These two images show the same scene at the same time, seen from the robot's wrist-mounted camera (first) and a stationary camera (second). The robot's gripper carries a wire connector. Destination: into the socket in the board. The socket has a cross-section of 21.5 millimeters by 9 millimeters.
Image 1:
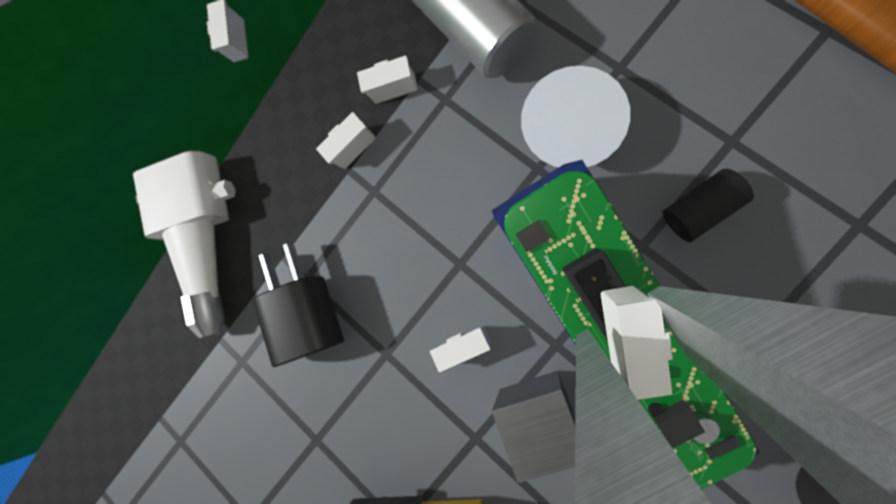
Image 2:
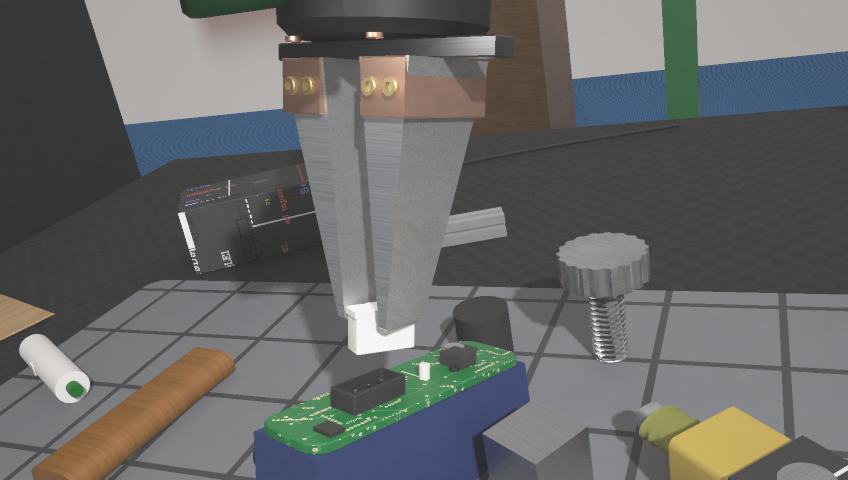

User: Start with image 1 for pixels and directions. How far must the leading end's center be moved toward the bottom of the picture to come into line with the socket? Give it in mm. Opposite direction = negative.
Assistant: -5
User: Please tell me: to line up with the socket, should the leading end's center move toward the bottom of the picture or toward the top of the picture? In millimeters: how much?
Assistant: up, 5 mm
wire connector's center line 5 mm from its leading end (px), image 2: (381, 333)
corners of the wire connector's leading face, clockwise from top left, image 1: (600, 291), (635, 285), (645, 363), (612, 368)
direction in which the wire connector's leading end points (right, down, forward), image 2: [-0.02, 0.98, 0.18]
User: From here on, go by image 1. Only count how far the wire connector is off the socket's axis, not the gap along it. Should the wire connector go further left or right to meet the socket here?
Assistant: left
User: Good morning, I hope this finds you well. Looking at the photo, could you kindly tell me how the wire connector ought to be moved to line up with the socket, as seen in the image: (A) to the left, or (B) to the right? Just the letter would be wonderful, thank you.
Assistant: A
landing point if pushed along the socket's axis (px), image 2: (381, 377)
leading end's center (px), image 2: (381, 347)
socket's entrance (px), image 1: (607, 298)
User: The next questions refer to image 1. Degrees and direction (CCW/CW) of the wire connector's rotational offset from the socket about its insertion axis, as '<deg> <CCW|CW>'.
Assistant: 21 CW
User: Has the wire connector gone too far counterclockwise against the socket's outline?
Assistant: No
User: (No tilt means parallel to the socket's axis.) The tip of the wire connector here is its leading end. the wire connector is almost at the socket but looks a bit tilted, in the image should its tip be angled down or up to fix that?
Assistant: its tip should be angled down.
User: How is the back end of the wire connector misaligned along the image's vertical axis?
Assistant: Tilted down
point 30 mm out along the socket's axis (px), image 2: (366, 293)
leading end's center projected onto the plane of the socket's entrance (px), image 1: (610, 314)
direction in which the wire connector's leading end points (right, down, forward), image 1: [0.07, -0.18, 0.98]
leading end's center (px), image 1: (623, 327)
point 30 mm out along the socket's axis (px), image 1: (649, 336)
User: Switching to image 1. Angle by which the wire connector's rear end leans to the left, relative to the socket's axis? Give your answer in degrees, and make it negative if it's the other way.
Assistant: -1
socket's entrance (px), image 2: (368, 380)
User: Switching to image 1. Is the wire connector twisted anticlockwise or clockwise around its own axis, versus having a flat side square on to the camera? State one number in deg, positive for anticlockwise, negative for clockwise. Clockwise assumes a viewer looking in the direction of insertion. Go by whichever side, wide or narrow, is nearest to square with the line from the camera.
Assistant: -32
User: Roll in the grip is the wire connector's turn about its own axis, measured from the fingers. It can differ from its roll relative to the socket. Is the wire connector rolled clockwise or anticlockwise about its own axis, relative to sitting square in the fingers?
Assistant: clockwise
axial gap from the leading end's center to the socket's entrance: 11 mm
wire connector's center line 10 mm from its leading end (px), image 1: (637, 343)
